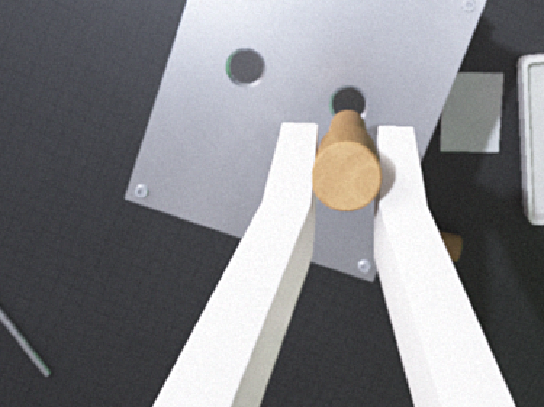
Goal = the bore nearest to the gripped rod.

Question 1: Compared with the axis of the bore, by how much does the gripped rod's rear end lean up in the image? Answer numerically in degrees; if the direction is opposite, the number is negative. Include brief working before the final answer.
Tip at [348, 127]
50 mm back along its center line: [347, 152]
If it were straight, that would be at [346, 172]
The difference has a component of 20.0 px up in the image
At about 3.79 px/mm, that's 20.0 / 3.79 = 5.3 mm
Its rear end leans asin(5.3 / 50) = 6° that way, so its tip points down in the image
Final answer: +6
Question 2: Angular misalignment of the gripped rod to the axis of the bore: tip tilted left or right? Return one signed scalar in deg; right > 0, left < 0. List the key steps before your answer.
Tip at [348, 127]
50 mm back along its center line: [347, 152]
If it were straight, that would be at [346, 172]
The difference has a component of 1.0 px right
At about 3.94 px/mm, that's 1.0 / 3.94 = 0.3 mm
Its rear end leans asin(0.3 / 50) = 0° that way
Final answer: 0
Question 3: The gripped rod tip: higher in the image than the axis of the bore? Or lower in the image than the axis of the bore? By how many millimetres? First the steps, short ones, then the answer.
Tip at [348, 127], bore at [348, 104]
Gap along the axis ≈ 29.4 mm
Pushed straight in, it lands at [348, 109]
Its miss has a component of 4.7 px down in the image
Scale that way ≈ 2.59 px/mm
Offset = 4.7 / 2.59 = 1.8 mm
Final answer: lower, 1.8 mm
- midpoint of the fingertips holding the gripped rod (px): [347, 154]
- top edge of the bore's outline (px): [348, 88]
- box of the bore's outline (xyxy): [331, 88, 365, 121]
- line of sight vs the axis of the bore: 11°
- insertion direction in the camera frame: [-0.03, -0.19, 0.98]
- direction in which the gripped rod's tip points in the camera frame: [-0.03, -0.08, 1.00]
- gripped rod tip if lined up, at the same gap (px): [348, 122]
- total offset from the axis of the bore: 1.8 mm
